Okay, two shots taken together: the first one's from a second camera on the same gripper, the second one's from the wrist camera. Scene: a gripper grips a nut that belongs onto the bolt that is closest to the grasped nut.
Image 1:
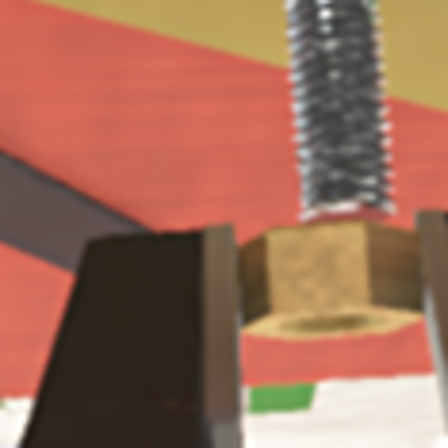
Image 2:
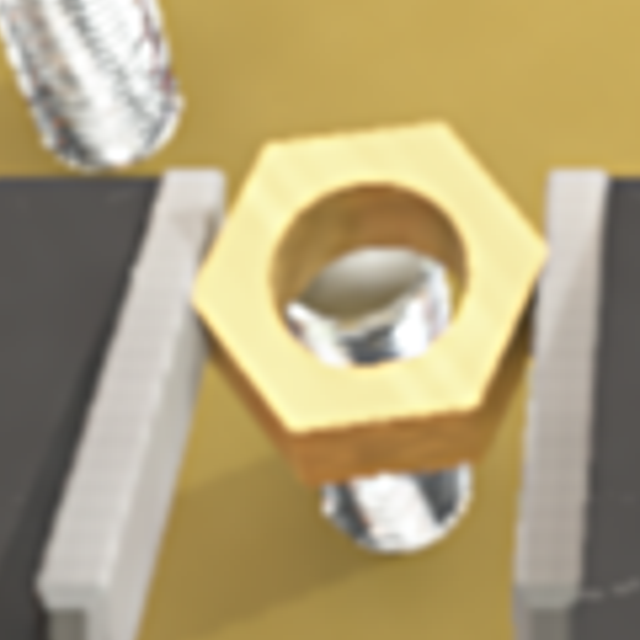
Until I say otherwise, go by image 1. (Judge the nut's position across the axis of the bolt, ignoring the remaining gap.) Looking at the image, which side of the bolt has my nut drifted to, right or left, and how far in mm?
Left, 1.4 mm
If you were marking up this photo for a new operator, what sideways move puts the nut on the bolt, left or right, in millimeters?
Right, 1.4 mm
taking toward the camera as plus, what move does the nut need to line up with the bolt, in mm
-4.2 mm
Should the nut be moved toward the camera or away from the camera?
away from the camera
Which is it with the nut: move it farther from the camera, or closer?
Move it farther from the camera, 4.2 mm.
